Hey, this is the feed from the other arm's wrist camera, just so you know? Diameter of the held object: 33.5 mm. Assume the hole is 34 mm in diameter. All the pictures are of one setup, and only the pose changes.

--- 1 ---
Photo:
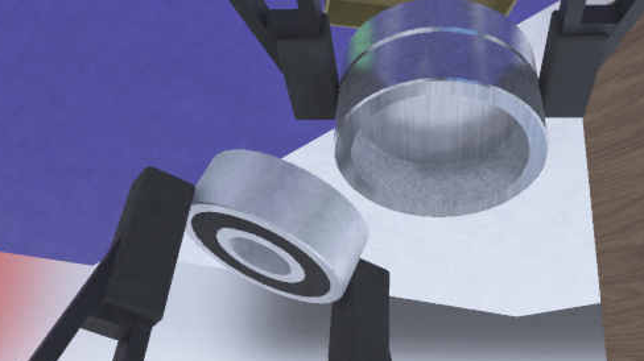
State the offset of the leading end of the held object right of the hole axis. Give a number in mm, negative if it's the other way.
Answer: -28.4

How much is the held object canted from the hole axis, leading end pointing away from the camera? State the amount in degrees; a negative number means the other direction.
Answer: -9
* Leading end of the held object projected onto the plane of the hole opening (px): (293, 175)
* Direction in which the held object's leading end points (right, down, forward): [0.37, -0.73, 0.58]

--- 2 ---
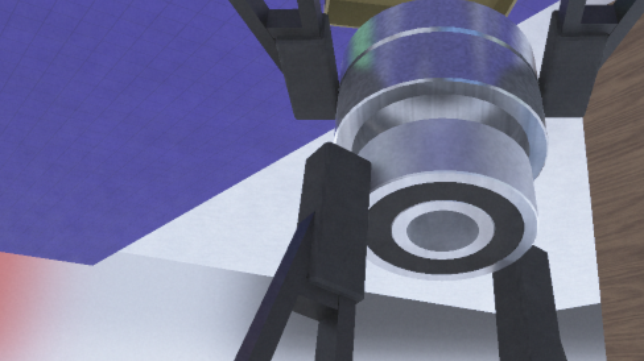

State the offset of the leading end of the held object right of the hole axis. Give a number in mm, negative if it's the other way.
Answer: 0.0

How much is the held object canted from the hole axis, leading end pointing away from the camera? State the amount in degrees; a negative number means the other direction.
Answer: 0
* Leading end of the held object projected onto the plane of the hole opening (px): (440, 155)
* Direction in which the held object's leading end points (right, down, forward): [0.02, -0.69, 0.72]

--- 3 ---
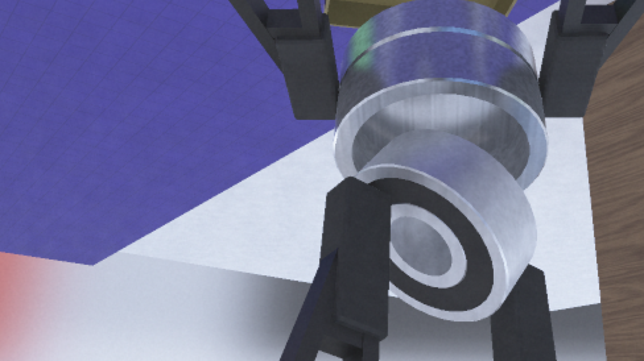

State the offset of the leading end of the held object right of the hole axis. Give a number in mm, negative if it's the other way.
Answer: 1.9

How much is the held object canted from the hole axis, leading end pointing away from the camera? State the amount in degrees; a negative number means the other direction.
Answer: 13
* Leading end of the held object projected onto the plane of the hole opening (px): (450, 164)
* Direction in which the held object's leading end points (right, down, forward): [0.54, -0.46, 0.70]

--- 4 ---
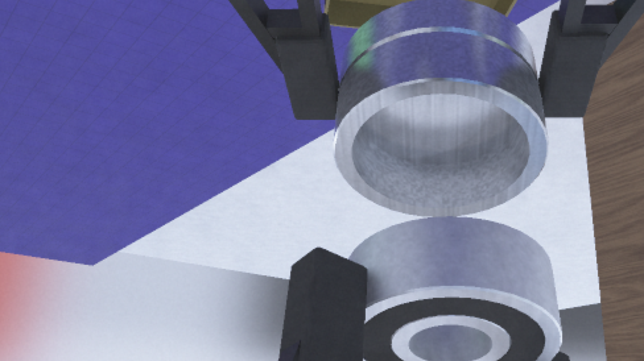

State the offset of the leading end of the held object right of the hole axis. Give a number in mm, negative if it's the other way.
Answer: 0.6

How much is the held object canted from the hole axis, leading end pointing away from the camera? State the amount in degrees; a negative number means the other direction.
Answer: 0
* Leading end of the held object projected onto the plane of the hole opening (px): (443, 146)
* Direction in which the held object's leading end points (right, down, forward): [0.02, -0.69, 0.72]

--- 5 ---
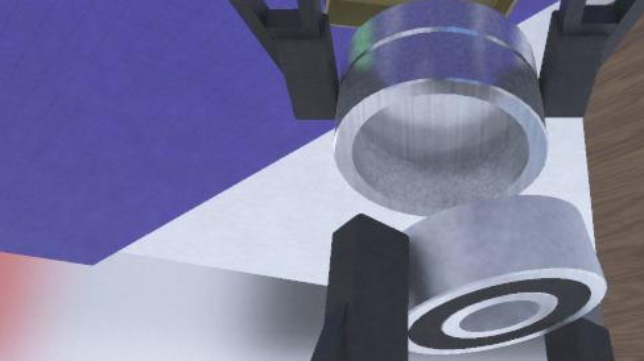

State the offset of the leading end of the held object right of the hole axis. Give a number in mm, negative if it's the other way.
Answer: 6.2

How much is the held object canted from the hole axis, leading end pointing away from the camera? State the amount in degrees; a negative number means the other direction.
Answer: -10
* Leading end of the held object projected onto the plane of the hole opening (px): (472, 131)
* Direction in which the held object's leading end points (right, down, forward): [-0.18, -0.79, 0.59]
